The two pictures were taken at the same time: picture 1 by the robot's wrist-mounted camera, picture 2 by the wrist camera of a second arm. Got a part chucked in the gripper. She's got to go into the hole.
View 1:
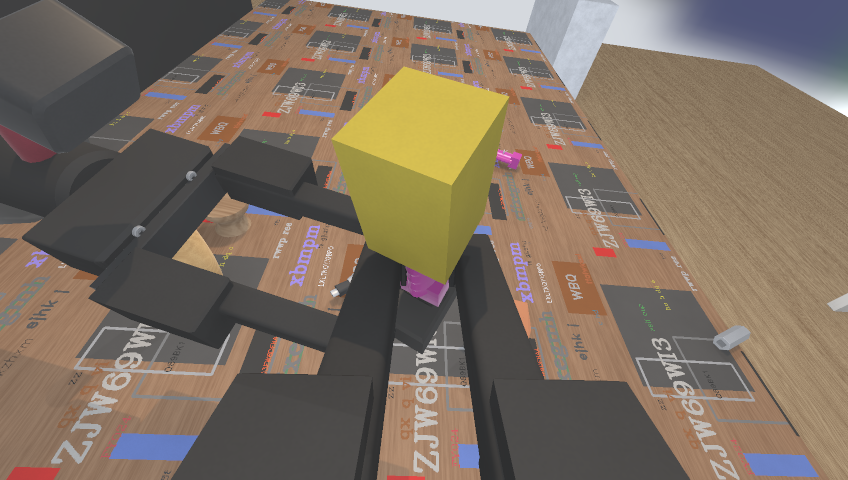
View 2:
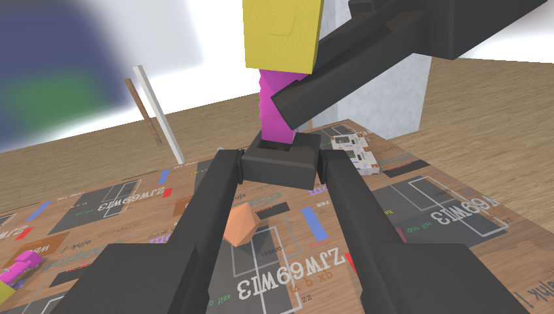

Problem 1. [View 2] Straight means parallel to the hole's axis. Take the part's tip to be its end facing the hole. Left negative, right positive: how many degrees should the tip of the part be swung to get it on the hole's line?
4°
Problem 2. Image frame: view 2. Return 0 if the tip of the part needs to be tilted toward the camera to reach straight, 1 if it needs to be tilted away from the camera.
0
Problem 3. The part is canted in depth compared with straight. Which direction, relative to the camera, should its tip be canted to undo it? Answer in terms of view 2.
Toward the camera
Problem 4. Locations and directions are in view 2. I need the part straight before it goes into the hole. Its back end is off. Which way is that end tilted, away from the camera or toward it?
Toward the camera.
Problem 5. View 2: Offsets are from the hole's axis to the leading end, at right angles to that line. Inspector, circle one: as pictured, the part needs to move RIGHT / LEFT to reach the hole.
Left
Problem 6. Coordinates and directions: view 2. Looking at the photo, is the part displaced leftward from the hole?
No
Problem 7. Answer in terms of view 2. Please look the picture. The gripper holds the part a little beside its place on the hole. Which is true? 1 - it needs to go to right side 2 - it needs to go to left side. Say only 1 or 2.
2
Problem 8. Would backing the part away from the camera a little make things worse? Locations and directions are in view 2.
Yes
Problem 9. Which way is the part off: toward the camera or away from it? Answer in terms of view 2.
Away from the camera, 3.0 mm.
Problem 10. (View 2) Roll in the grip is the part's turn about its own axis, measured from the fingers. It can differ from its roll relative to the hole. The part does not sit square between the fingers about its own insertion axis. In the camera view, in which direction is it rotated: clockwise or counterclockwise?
Clockwise
